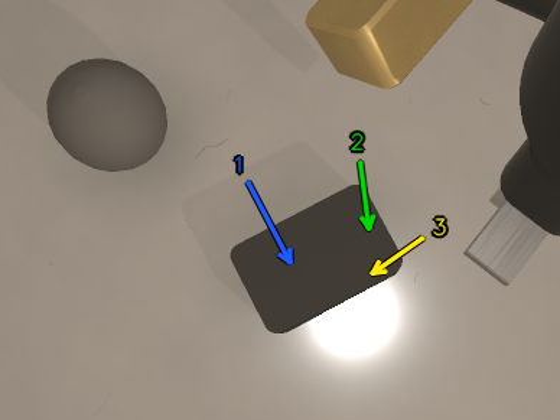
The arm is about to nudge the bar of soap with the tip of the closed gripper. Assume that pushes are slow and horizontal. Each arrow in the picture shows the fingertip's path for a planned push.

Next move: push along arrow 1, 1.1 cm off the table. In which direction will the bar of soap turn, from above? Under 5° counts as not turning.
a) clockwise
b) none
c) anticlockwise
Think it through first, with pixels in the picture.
The push goes from [248, 182] to [290, 262].
In the picture, it goes mostly down.
The center of mass is at [318, 260].
The push's line passes left of the center of mass.
Pushing down, left of the center of mass, turns it counterclockwise.
Answer: c
